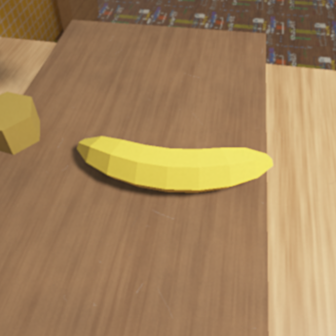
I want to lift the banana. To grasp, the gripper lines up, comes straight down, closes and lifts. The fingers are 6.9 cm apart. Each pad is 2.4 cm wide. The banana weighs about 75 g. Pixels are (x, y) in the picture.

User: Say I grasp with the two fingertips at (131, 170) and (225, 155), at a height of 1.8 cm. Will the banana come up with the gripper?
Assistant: No.
